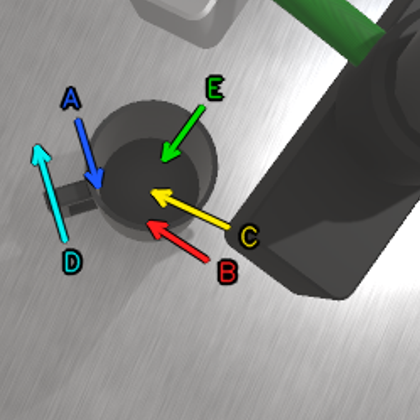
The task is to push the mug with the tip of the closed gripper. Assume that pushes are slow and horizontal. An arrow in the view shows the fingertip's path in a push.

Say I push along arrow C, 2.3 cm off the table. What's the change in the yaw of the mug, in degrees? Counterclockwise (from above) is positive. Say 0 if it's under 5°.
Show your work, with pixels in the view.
The push goes from (227, 227) to (154, 192).
In the view, it goes mostly left.
The center of mass is at (141, 181).
The push's line passes through the center of mass.
Pushing left, through the center of mass, slides it with almost no turn.
Answer: 0
